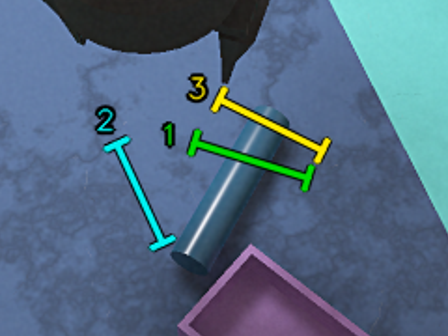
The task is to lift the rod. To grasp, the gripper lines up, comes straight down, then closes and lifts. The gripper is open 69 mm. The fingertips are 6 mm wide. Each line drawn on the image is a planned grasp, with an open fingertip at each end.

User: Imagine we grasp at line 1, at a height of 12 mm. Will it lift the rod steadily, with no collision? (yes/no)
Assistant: yes
